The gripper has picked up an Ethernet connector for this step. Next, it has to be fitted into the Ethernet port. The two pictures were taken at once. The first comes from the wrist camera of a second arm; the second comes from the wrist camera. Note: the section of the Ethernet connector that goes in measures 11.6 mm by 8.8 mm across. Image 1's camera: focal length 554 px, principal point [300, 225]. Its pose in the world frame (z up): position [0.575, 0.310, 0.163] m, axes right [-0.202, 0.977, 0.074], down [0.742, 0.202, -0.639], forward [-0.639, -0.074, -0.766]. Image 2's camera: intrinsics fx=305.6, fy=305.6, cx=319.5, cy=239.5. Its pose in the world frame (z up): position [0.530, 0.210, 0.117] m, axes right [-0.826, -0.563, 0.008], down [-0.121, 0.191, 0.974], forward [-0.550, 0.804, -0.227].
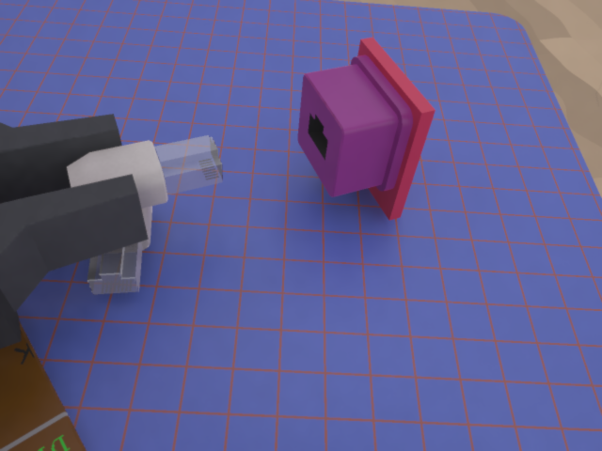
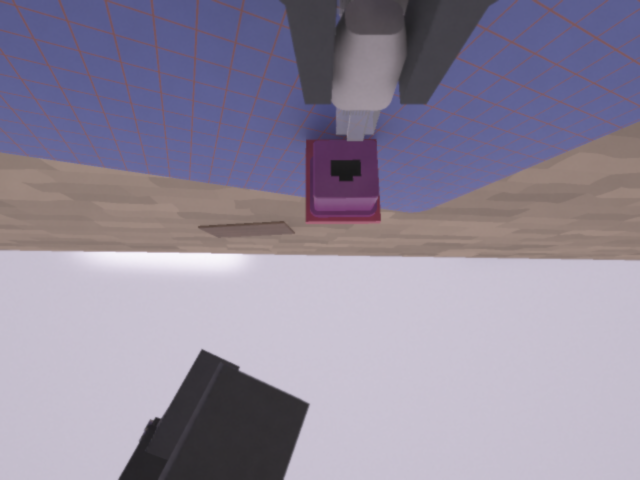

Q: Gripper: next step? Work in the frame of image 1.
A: It's lined up and straight, so push it straight in.

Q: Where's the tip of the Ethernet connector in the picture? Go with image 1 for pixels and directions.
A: [216, 158]

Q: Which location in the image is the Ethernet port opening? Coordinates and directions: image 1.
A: [317, 136]

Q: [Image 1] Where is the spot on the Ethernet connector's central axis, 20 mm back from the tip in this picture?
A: [140, 175]

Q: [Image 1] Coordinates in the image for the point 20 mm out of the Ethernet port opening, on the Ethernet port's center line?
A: [249, 151]

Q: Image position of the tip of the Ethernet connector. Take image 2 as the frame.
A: [354, 125]

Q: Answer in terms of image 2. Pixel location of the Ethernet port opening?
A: [345, 168]

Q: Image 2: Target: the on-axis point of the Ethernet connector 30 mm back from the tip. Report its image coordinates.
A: [369, 43]

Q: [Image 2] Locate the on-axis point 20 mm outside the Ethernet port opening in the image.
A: [350, 141]

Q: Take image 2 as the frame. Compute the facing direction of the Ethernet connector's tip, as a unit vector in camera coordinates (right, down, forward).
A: [0.00, 0.23, 0.97]

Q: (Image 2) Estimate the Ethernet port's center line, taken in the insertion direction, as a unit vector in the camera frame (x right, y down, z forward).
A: [0.00, 0.23, 0.97]

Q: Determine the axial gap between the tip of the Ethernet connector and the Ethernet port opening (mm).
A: 29.3 mm

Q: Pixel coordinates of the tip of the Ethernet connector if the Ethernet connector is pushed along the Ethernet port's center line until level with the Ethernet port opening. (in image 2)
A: [346, 168]

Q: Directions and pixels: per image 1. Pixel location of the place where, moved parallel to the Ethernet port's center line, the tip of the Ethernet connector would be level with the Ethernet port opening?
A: [317, 135]
